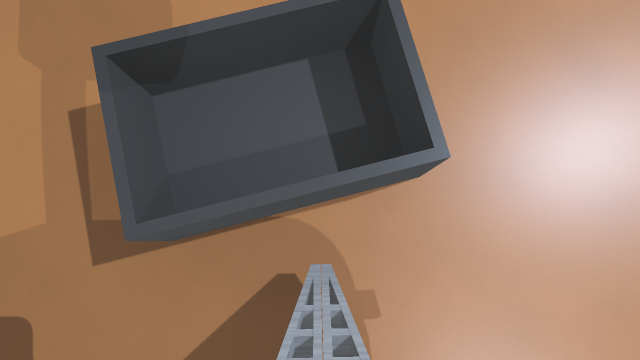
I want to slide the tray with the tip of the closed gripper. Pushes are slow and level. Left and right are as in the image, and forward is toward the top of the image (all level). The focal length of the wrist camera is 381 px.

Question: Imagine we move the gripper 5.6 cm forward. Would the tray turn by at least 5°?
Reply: Yes.

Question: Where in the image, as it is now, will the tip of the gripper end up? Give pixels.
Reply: (322, 126)

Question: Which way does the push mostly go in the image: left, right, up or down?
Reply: up

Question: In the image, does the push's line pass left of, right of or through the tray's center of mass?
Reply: Right of it
